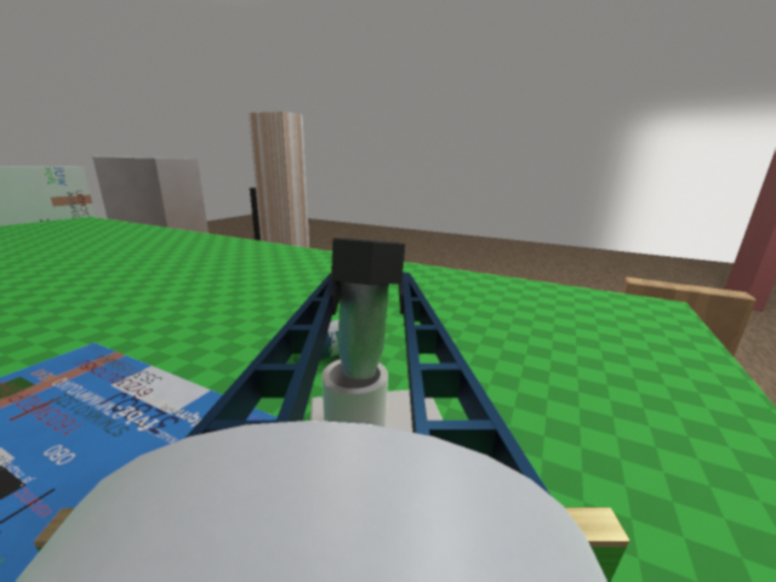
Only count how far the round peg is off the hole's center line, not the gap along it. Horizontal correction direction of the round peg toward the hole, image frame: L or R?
L

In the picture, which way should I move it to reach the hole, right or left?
left

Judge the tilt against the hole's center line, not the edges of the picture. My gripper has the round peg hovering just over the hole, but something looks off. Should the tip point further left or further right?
Further right.

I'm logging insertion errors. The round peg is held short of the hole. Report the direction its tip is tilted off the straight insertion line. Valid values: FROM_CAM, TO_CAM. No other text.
TO_CAM

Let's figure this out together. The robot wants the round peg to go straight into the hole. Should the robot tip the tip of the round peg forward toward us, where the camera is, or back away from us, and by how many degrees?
Back away from us, 11 degrees.

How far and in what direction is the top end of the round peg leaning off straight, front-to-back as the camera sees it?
11° away from the camera

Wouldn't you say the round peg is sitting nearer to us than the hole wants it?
Yes

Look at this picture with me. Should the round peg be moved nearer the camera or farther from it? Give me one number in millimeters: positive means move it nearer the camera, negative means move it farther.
-3.5 mm

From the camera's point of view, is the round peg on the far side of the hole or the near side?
The near side
